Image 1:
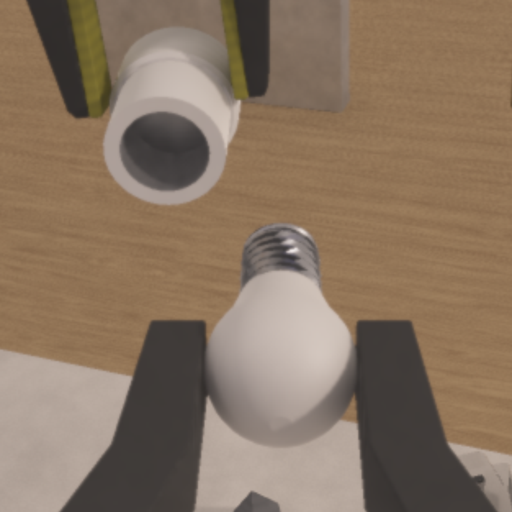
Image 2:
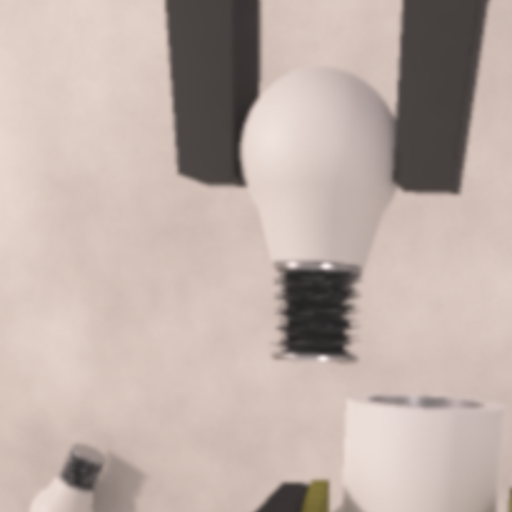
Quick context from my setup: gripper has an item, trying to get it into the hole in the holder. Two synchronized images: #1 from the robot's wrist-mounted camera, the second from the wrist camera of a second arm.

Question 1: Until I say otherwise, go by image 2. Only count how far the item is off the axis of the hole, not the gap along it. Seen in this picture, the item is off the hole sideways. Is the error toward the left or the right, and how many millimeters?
Toward the left, 16.1 mm

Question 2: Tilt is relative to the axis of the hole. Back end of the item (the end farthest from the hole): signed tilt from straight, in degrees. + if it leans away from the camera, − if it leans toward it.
3°

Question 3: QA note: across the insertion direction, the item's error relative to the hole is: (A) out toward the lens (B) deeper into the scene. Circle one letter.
B

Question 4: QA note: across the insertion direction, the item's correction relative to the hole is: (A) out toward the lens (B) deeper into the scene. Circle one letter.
A

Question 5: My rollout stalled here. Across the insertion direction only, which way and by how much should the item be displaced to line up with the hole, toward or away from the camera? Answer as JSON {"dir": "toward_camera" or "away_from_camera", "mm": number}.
{"dir": "toward_camera", "mm": 21.8}
